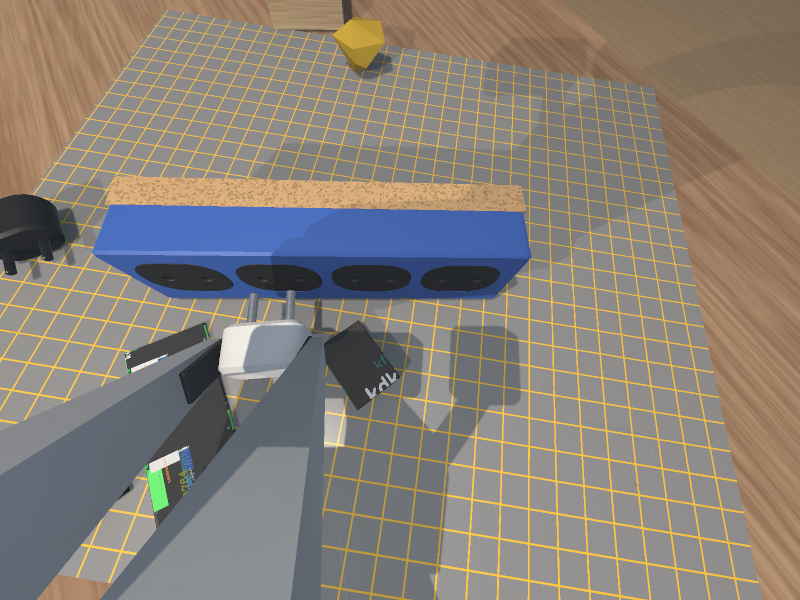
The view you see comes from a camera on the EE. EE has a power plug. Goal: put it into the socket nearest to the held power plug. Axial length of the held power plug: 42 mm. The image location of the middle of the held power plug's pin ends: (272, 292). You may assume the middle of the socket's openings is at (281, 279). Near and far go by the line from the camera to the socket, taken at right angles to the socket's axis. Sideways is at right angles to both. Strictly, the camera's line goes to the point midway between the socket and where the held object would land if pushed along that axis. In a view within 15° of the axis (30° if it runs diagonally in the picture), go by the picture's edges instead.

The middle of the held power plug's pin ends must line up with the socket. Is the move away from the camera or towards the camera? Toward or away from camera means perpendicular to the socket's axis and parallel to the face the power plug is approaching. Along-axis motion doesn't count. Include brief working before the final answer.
Tip at (272, 292), socket at (281, 279)
Gap along the axis ≈ 6.3 mm
Pushed straight in, it lands at (274, 281)
Its miss has a component of 3.2 px away from the camera
Scale that way ≈ 0.75 px/mm
Offset = 3.2 / 0.75 = 4.3 mm
=> Towards
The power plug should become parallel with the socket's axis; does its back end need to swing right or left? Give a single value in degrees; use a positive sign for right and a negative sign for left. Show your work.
Tip at (272, 292)
30 mm back along its center line: (268, 349)
If it were straight, that would be at (264, 349)
The difference has a component of 3.2 px right
At about 2.23 px/mm, that's 3.2 / 2.23 = 1.4 mm
Its back end leans asin(1.4 / 30) = 3° that way, so its tip points left
=> -3
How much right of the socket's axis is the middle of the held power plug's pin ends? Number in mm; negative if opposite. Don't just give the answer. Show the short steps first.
Tip at (272, 292), socket at (281, 279)
Gap along the axis ≈ 6.3 mm
Pushed straight in, it lands at (274, 281)
Its miss has a component of 6.5 px left
Scale that way ≈ 2.05 px/mm
Offset = 6.5 / 2.05 = 3.2 mm
=> -3.2
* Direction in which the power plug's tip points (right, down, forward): [-0.08, -0.92, 0.37]
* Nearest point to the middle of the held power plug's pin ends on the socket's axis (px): (279, 290)
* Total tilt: 4°
